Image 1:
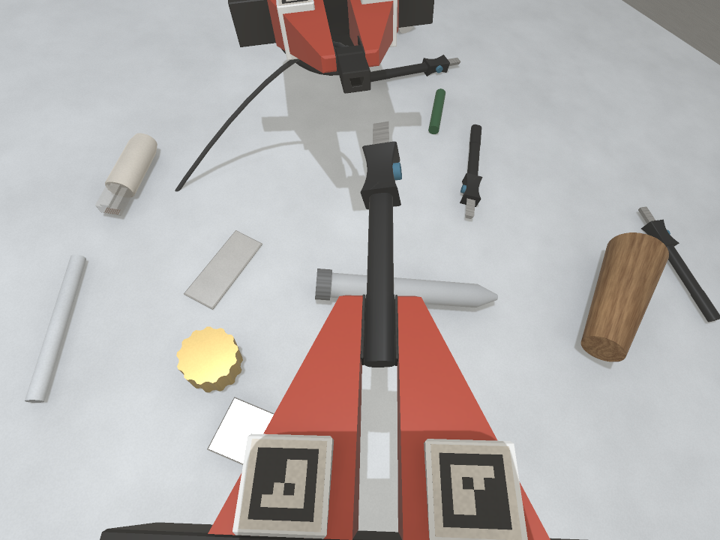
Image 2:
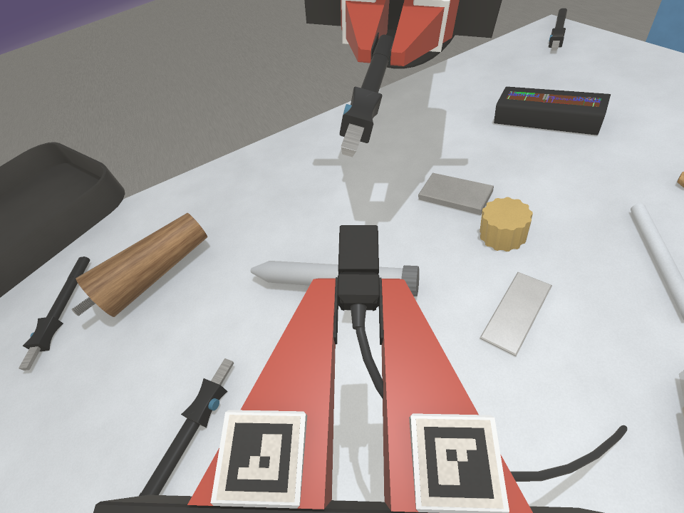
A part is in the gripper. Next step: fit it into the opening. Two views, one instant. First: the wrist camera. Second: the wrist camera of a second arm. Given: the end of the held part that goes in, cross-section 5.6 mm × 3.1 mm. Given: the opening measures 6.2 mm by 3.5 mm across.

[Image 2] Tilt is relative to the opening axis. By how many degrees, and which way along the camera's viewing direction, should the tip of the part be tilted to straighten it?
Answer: 8.0° away from the camera
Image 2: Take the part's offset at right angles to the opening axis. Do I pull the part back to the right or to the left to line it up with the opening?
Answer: right
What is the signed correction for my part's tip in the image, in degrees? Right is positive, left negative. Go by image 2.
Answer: 11.6°
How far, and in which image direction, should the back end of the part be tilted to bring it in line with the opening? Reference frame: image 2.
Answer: 11.6° to the left
